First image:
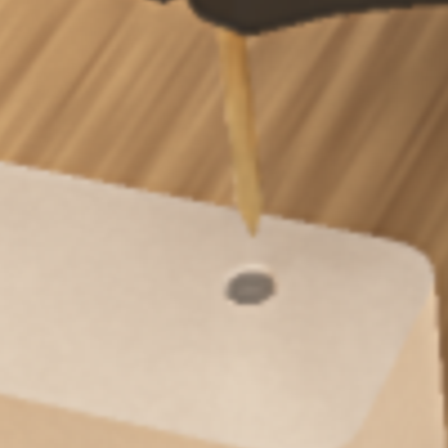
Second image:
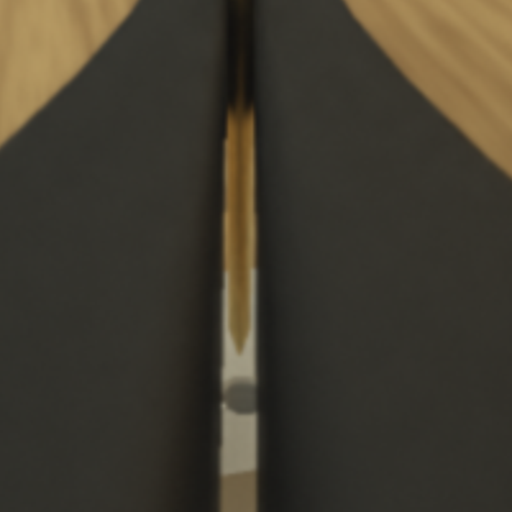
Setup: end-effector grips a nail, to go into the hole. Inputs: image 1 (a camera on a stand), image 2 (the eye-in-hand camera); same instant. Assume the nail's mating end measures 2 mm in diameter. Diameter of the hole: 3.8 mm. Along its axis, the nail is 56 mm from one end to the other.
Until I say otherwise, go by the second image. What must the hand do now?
It's lined up and straight, so guide it straight in.
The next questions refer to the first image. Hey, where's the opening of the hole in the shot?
(250, 284)
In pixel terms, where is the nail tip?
(253, 235)
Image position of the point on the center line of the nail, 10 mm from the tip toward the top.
(242, 134)
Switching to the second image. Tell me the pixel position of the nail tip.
(239, 355)
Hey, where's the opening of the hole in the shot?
(243, 395)
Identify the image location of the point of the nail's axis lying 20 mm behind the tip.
(240, 154)
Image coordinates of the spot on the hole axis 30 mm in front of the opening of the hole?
(245, 94)
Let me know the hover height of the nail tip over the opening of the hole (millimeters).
5 mm
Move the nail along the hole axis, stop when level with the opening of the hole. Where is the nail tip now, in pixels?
(239, 399)
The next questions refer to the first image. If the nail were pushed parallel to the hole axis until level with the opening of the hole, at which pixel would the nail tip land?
(258, 282)
